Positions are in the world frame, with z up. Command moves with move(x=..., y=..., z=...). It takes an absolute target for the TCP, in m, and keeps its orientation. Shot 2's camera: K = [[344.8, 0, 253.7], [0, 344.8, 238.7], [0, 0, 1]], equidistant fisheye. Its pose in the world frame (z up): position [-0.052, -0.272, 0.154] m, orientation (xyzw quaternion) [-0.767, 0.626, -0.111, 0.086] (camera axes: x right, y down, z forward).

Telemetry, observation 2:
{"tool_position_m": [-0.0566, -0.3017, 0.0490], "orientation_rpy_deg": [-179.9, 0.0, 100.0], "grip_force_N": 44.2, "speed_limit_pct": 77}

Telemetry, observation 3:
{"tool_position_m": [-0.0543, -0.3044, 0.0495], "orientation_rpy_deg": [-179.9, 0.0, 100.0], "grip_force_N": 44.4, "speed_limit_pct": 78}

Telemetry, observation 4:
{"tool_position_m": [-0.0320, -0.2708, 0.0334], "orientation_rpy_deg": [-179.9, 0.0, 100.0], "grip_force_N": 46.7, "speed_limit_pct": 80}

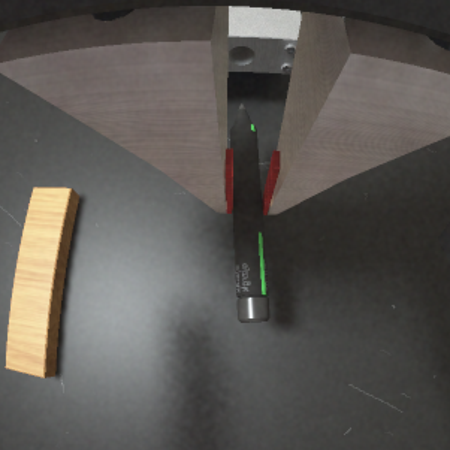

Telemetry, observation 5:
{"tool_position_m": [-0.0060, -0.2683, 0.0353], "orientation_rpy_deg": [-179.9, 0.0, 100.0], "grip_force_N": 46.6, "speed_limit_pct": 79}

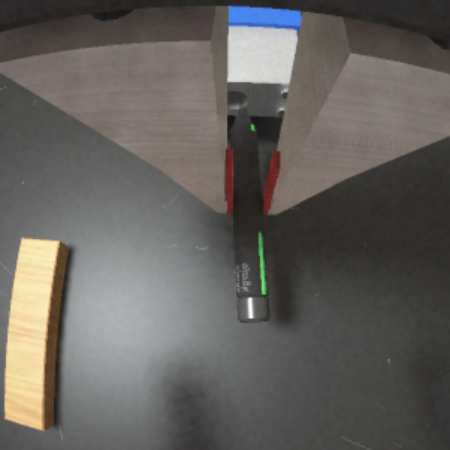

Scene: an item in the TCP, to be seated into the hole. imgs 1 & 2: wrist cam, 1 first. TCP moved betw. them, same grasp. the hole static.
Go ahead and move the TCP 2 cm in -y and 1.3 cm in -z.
move(x=-0.0060, y=-0.2883, z=0.0223)
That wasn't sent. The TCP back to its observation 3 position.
move(x=-0.0543, y=-0.3044, z=0.0495)
